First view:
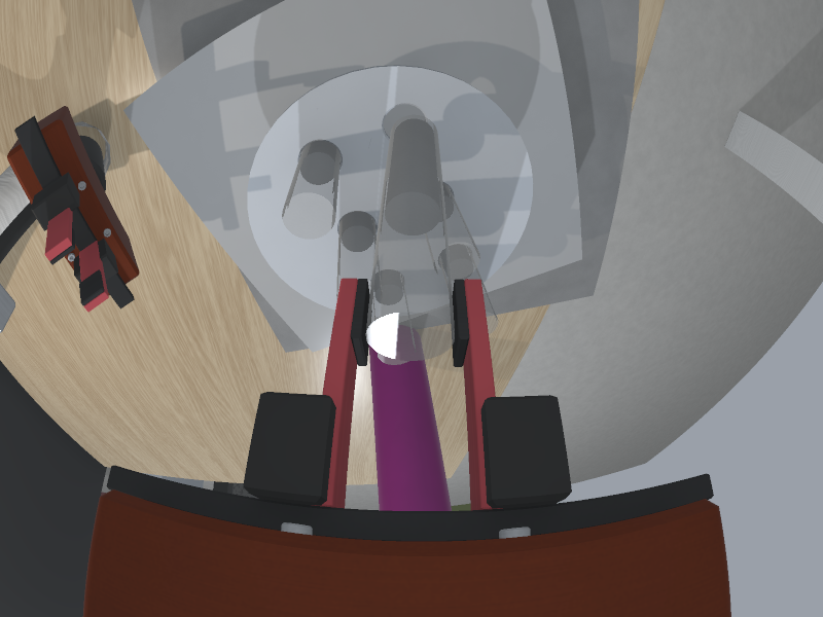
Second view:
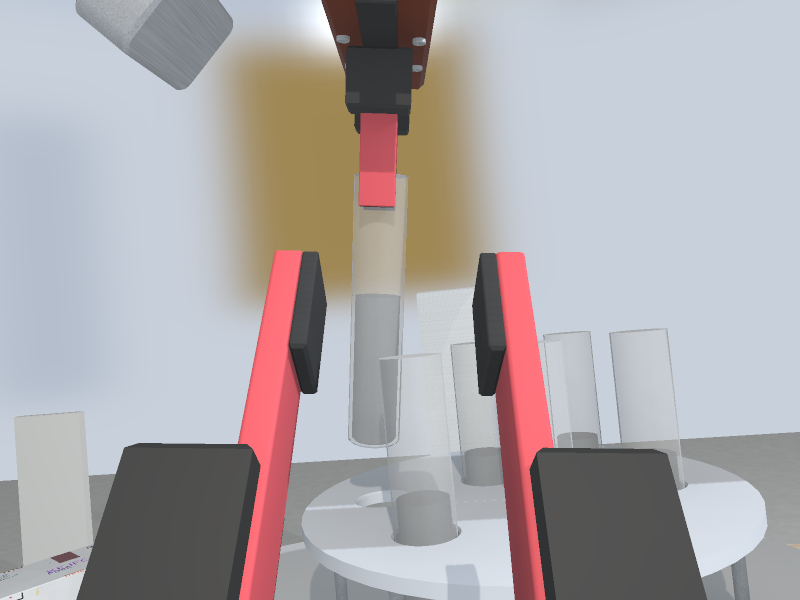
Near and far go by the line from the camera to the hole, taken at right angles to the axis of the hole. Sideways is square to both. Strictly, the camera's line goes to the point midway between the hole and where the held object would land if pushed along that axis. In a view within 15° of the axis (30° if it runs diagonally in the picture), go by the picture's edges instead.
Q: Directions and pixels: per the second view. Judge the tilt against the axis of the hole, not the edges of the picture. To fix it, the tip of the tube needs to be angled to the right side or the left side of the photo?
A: It needs to be angled to the right side.
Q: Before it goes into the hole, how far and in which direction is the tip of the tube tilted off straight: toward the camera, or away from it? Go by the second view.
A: 8.6° away from the camera
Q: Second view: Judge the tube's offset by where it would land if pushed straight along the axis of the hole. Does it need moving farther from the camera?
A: No.
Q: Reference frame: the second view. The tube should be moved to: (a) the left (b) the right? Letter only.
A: b
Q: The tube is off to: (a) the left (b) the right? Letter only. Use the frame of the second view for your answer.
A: a
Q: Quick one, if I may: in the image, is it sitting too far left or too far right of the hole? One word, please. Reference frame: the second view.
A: left
